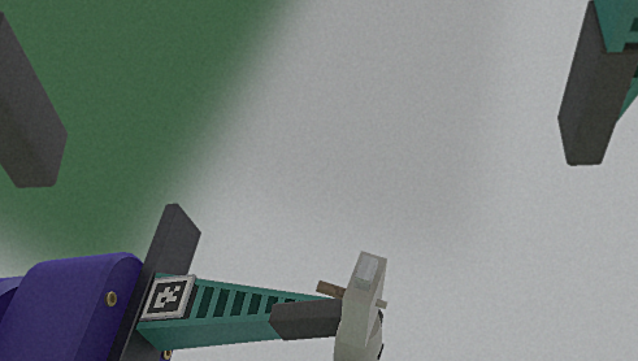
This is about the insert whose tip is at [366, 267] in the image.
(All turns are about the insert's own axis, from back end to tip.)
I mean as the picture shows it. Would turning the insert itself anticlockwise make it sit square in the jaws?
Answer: Yes
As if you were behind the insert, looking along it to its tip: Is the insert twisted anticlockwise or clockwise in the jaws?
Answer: Anticlockwise
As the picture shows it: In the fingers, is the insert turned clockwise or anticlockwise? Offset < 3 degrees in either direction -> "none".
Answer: Clockwise
